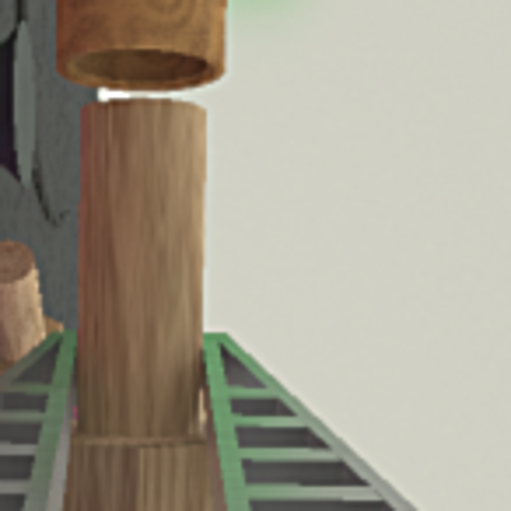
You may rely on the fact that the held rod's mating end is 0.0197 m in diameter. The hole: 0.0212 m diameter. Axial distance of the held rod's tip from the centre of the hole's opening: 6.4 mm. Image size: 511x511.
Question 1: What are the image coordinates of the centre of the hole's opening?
(140, 71)
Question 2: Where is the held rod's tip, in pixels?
(143, 112)
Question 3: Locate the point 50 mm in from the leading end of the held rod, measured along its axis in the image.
(138, 430)
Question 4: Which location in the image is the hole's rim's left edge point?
(72, 70)
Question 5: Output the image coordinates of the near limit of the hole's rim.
(140, 50)
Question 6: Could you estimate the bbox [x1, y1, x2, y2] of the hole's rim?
[72, 50, 208, 88]
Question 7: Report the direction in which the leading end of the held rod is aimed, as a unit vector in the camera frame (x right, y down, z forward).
[0.02, -1.00, -0.05]
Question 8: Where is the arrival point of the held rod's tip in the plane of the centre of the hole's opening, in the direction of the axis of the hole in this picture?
(144, 71)
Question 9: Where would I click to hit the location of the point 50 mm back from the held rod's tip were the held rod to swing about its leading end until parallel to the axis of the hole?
(138, 430)
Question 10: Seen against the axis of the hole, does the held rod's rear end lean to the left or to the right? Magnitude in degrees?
0°
